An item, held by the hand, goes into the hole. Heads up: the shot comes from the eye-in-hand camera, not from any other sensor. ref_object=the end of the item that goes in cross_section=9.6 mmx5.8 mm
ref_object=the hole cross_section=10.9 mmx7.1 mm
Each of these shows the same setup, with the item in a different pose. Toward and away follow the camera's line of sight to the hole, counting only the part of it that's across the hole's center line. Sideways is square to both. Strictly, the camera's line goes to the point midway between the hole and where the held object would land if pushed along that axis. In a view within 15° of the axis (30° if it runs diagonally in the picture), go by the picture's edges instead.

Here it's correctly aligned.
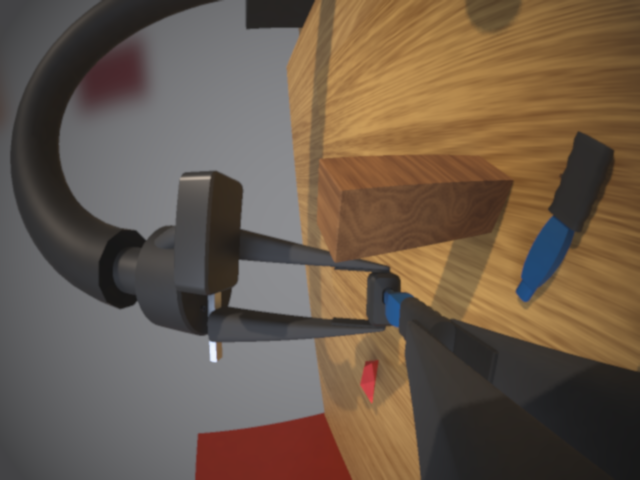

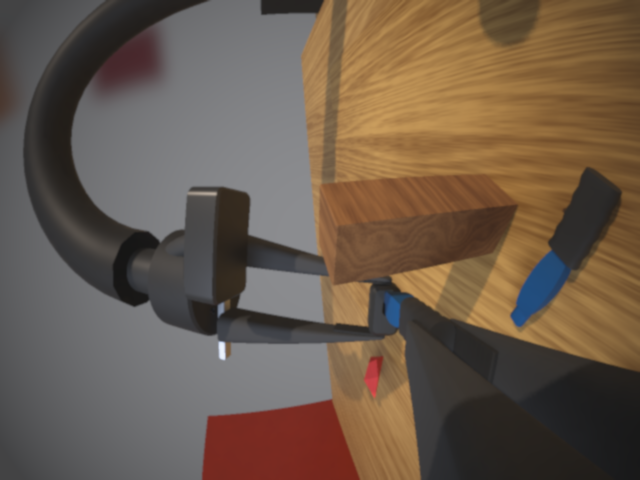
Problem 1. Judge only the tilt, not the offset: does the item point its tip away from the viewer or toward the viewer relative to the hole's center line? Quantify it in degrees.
1° away
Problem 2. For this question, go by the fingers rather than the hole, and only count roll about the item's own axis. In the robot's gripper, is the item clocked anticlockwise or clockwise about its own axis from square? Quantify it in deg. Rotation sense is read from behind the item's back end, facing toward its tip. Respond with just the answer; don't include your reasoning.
0°
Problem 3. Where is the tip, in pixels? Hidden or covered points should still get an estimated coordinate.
[388, 297]

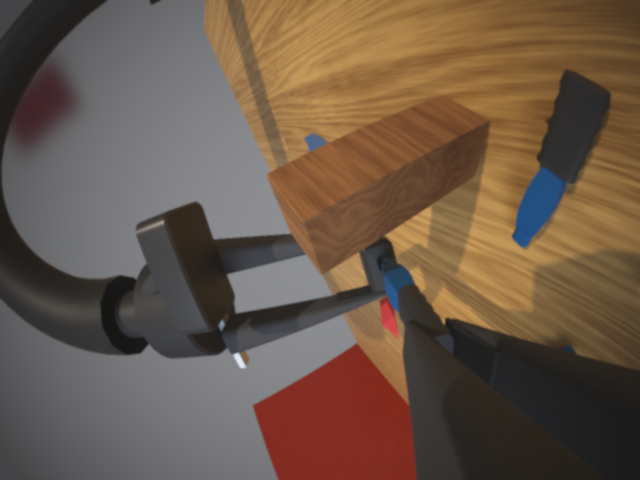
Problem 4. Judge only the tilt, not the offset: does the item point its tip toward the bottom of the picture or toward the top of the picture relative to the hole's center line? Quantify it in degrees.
1° up
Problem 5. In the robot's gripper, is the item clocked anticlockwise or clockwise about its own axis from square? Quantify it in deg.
12° anticlockwise
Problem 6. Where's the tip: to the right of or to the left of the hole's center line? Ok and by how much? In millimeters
0.5 mm right
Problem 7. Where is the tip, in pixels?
[386, 265]

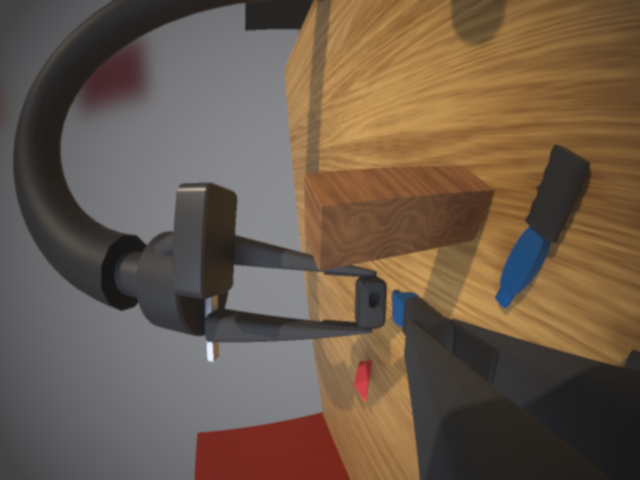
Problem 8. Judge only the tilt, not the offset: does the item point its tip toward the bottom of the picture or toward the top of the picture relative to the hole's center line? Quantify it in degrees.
0°
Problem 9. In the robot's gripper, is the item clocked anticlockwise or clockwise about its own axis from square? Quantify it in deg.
0°
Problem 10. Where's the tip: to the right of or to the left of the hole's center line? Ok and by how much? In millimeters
11.4 mm right
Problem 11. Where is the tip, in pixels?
[396, 297]
